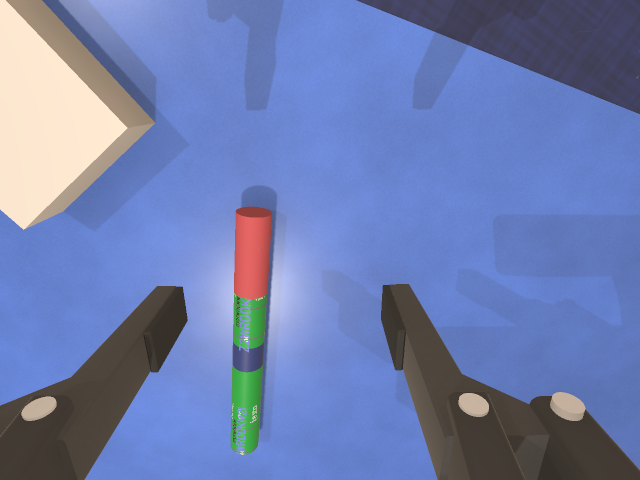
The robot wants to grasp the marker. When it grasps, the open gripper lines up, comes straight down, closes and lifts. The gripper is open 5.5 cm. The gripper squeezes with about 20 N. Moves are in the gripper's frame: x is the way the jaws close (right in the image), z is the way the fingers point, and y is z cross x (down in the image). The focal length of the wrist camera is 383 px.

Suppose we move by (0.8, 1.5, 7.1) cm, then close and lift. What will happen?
A finger hits the marker on the way in.
